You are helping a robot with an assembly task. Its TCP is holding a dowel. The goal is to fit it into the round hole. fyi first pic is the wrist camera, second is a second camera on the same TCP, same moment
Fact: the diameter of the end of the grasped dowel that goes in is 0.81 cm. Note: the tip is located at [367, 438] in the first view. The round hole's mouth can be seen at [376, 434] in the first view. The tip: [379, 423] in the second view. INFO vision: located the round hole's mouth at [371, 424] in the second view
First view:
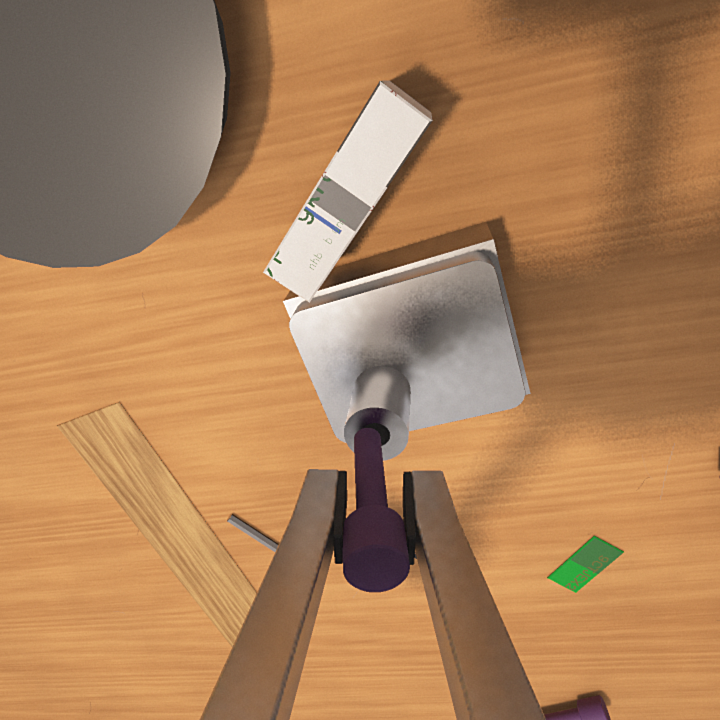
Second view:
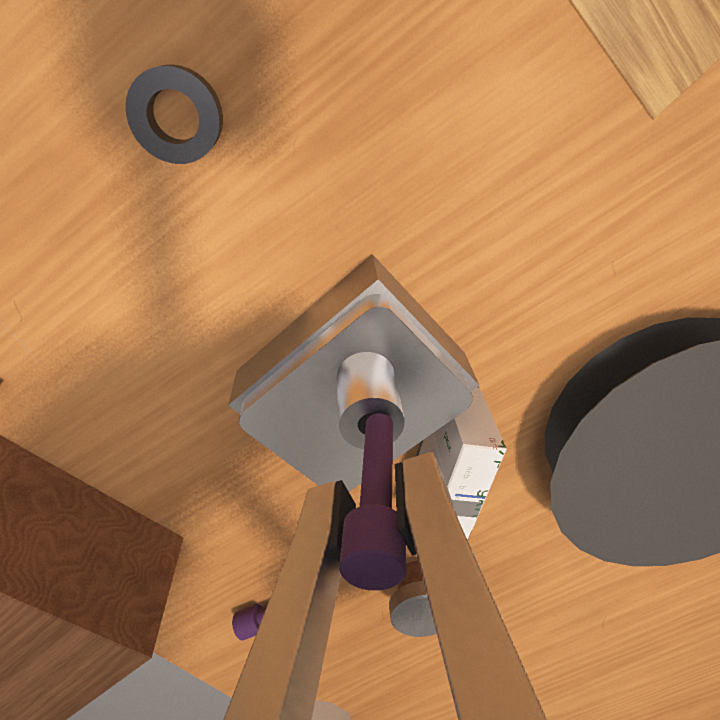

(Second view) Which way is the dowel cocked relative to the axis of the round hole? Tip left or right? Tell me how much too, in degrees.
8° right
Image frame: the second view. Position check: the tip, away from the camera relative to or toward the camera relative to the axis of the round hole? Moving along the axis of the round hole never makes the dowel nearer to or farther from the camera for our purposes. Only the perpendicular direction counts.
toward
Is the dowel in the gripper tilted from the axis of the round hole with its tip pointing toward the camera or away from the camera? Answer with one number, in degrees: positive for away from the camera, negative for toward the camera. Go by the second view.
-2
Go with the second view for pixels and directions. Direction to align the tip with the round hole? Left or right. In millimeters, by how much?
2.3 mm left
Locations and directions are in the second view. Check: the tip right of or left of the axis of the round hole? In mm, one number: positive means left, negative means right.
-2.3
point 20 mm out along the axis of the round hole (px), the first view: [370, 478]
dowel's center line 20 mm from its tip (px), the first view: [370, 482]
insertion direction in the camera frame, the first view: [0.10, -0.45, 0.89]
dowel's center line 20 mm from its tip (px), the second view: [377, 474]
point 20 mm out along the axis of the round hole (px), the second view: [378, 471]
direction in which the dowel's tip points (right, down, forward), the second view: [0.06, -0.56, 0.83]
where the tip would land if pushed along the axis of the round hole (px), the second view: [379, 420]
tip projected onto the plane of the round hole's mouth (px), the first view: [367, 435]
